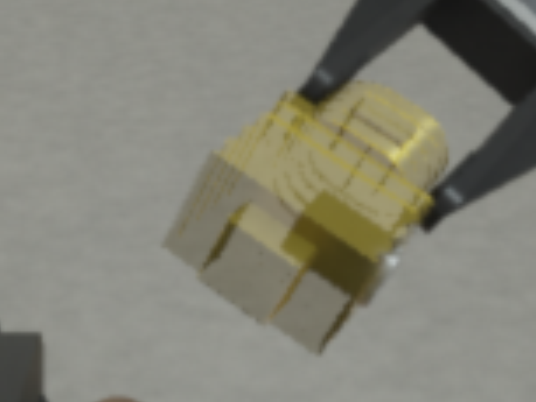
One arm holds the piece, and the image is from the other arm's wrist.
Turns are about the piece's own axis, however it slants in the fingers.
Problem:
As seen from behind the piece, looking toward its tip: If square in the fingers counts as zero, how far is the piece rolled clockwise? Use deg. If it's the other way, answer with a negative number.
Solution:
11
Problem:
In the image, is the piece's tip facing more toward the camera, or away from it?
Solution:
toward
